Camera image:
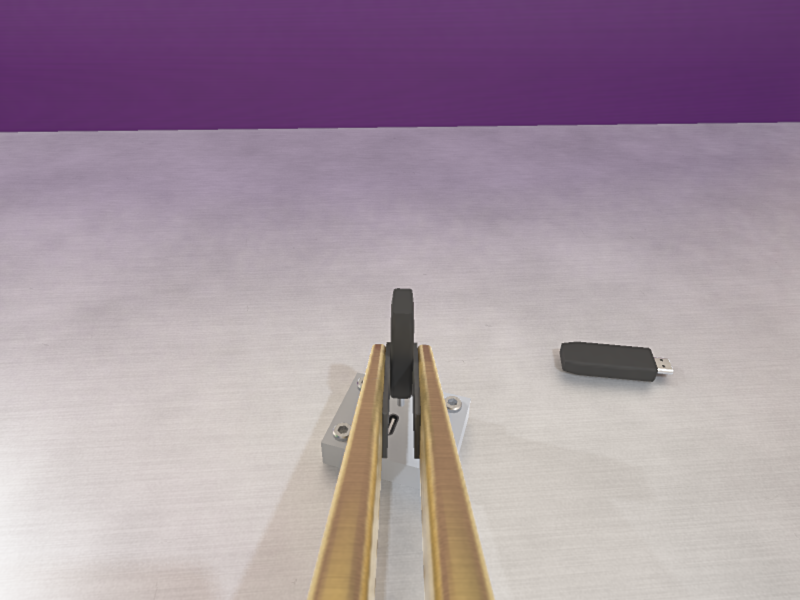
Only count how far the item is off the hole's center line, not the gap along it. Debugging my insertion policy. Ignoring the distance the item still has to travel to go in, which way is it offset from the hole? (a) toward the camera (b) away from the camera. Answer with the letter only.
b

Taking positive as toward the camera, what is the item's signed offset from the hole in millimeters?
-7.3 mm

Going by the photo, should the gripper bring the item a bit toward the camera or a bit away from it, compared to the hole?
A bit toward the camera, 7.3 mm.

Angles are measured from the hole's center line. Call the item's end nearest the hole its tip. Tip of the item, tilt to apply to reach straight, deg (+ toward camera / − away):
2°

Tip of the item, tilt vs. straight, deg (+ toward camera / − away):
-2°

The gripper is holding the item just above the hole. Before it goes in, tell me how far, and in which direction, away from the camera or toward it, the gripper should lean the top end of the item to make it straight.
2 degrees, away from the camera

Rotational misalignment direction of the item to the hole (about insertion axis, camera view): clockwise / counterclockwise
counterclockwise

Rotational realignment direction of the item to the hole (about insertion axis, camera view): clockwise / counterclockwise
clockwise

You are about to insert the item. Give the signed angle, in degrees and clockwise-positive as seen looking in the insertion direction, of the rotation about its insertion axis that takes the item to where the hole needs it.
+16°

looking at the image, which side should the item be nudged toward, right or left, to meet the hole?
left
